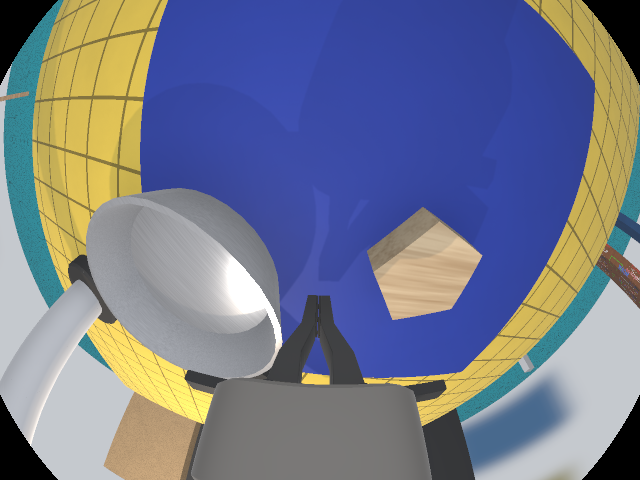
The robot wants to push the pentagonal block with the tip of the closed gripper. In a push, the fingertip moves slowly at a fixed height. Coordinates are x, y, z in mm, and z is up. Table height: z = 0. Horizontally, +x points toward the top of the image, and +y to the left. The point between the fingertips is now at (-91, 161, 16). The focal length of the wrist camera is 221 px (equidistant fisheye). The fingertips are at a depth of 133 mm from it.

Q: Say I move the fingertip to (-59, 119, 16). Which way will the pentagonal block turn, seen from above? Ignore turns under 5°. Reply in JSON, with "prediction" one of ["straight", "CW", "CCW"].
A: {"prediction": "CW"}
